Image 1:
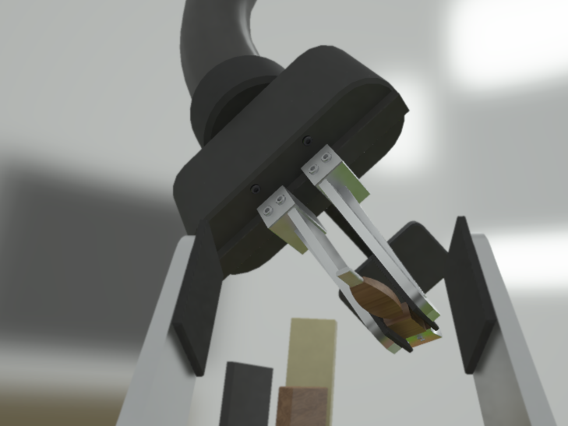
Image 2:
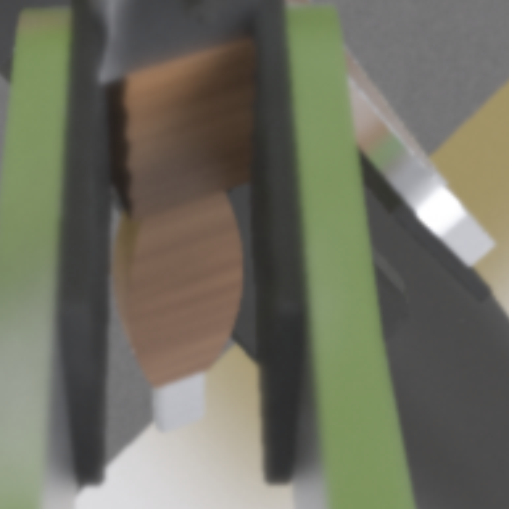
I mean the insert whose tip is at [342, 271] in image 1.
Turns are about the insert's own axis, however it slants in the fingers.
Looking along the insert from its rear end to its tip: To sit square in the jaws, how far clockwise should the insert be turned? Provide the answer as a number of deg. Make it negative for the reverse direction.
22

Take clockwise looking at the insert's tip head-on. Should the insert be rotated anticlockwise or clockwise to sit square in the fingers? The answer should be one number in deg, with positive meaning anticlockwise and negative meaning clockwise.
22

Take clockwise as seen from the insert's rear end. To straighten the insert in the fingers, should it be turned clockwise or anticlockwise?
Clockwise

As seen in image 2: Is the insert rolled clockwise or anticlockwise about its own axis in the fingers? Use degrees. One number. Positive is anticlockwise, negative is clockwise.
22
